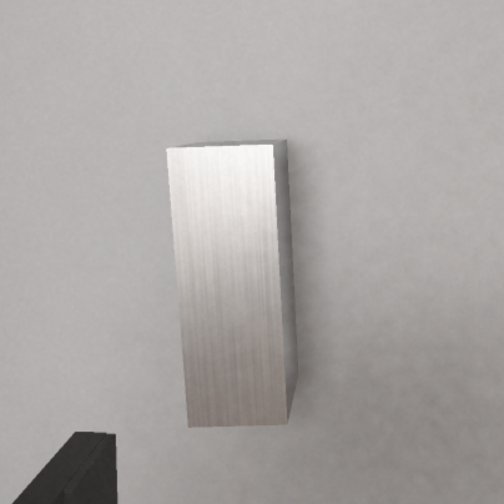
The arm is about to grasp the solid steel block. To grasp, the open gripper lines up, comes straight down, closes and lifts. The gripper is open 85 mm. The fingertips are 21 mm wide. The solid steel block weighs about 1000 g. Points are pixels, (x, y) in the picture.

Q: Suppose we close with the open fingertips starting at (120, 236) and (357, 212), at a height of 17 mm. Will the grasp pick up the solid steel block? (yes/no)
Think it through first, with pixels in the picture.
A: Way in: clear.
The fingers overlap it by 26 mm from their tips.
Width at the pads: 34 mm
Once gripped, the pads press on it head-on.
Weight: about 1000 g
Center of mass: (240, 275), 17 mm horizontally from the middle of where it's gripped
The pads can hold that.
Answer: yes
